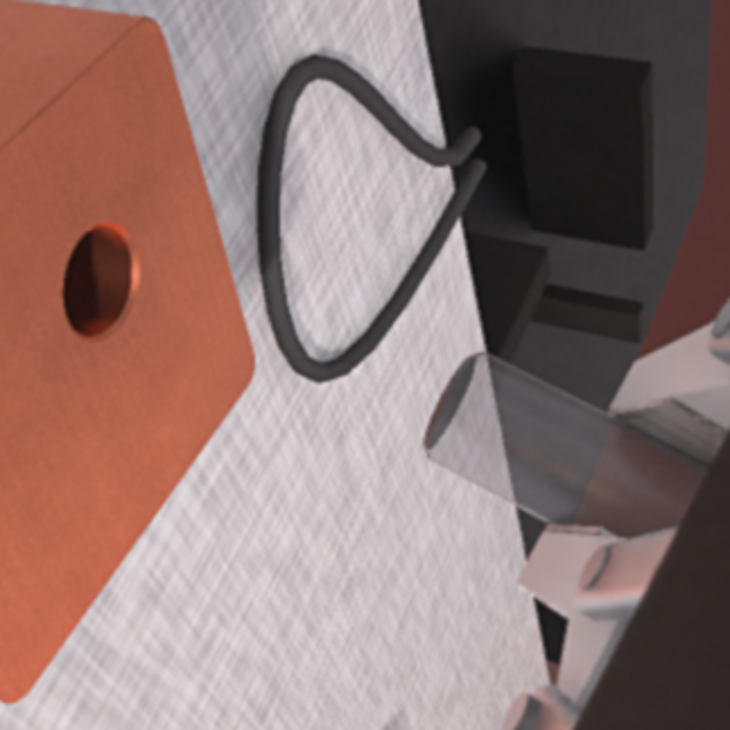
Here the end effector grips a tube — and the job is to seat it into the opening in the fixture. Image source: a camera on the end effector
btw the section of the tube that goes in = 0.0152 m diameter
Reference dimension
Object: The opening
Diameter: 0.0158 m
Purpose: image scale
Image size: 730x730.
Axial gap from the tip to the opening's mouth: 55 mm
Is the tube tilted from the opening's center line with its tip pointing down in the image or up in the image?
Up
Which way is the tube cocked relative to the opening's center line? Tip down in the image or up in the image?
Up
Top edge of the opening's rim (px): (114, 228)
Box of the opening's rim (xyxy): [66, 227, 136, 337]
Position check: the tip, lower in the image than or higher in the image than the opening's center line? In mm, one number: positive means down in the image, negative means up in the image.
5
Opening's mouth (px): (102, 282)
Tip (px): (449, 402)
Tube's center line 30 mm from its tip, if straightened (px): (687, 459)
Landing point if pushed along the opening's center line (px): (89, 316)
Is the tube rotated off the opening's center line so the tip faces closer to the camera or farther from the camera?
Closer
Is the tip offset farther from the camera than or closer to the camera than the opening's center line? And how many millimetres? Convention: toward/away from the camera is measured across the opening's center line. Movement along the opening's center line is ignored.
Closer, 1 mm
